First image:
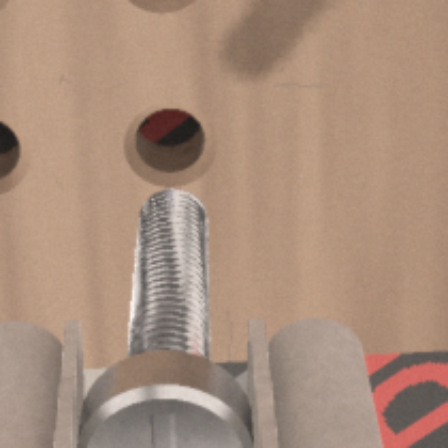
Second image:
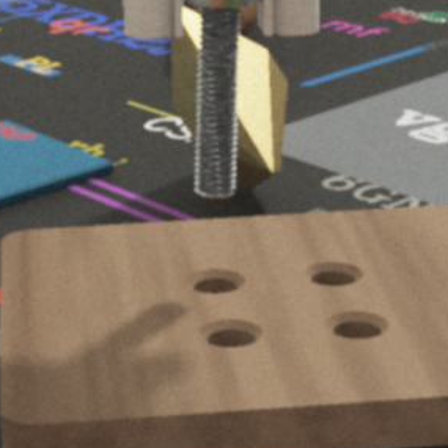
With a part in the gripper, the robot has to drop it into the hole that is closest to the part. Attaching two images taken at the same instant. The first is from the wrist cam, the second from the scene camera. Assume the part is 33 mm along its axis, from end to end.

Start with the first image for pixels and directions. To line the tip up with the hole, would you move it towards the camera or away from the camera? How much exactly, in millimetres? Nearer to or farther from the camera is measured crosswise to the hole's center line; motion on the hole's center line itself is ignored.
0 mm

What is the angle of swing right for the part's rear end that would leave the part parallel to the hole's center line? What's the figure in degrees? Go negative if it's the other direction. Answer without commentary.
2

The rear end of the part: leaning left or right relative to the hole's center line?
Left

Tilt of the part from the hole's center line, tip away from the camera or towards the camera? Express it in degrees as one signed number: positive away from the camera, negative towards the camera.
0

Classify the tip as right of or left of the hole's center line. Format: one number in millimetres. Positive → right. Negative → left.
0
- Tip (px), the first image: (173, 217)
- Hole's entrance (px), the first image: (170, 145)
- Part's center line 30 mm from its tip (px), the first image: (166, 433)
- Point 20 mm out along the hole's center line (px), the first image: (176, 247)
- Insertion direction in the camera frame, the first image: [-0.03, -0.38, 0.93]
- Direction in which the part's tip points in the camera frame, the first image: [0.02, -0.38, 0.92]
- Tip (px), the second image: (214, 191)
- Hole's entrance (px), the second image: (215, 281)
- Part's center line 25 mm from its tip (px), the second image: (219, 25)
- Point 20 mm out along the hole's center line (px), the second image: (213, 154)
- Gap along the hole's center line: 14 mm
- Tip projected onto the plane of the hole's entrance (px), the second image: (216, 280)
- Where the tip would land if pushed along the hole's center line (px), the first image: (169, 148)
